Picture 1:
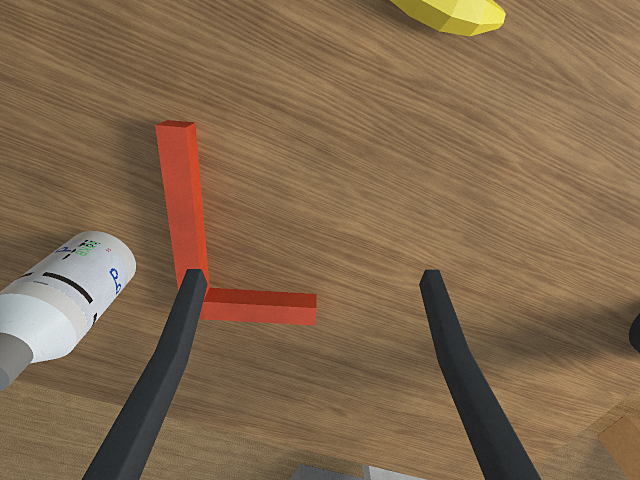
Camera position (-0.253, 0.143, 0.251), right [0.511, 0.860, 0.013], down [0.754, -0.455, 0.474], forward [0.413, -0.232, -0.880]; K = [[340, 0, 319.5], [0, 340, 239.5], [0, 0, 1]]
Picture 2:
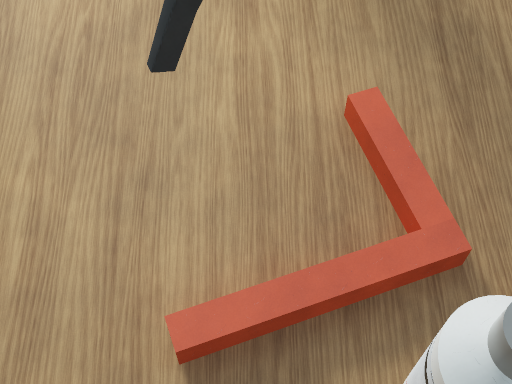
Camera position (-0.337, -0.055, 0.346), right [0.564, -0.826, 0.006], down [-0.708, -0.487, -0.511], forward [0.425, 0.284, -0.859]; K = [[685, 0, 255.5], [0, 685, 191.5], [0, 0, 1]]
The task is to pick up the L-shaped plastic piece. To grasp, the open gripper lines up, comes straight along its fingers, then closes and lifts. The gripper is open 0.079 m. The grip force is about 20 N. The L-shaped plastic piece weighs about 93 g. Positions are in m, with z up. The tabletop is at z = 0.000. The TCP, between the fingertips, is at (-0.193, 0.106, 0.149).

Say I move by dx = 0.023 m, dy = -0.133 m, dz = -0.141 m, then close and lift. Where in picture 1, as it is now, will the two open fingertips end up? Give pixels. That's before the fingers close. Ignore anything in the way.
(146, 268) and (240, 268)

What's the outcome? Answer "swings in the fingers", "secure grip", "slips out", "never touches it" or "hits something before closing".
secure grip
